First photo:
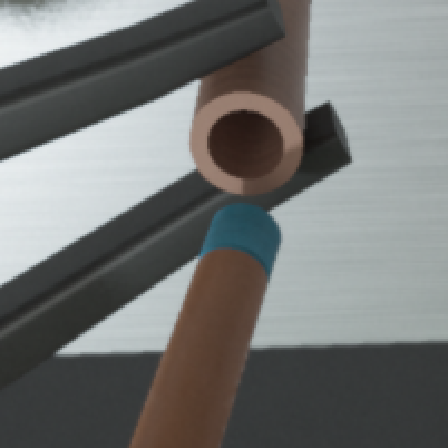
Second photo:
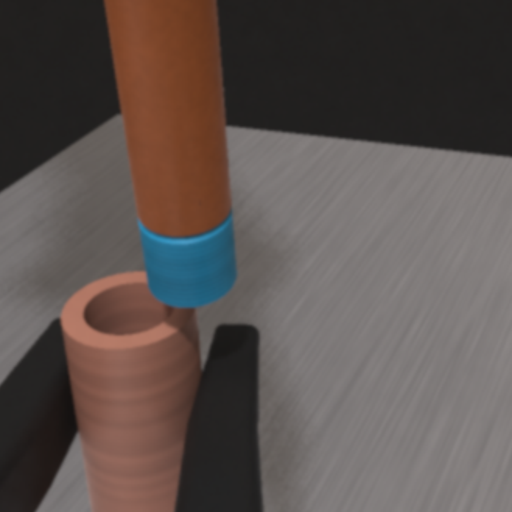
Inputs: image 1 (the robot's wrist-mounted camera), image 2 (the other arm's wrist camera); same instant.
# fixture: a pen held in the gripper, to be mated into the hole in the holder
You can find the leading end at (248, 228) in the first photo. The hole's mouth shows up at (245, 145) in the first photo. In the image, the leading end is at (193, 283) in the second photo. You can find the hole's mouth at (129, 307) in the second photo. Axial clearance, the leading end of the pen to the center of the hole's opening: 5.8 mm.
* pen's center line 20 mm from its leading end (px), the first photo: (214, 328)
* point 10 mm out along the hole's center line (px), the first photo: (240, 185)
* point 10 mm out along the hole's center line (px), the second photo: (120, 230)
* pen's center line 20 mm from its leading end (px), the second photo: (175, 125)
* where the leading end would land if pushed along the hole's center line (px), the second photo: (197, 328)
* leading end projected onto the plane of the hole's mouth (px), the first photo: (250, 205)

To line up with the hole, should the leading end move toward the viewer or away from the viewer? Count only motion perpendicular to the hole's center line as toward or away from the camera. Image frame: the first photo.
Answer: toward

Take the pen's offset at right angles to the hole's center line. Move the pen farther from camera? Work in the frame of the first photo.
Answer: No

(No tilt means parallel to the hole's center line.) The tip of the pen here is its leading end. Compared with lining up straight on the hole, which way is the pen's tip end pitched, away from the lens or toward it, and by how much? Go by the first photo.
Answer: Toward the lens, 6°

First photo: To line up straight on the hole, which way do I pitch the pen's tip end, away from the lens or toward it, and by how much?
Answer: Away from the lens, 6°

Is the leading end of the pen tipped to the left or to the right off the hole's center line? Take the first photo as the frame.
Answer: right

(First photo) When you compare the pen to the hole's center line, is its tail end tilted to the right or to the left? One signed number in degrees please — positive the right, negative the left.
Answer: -7
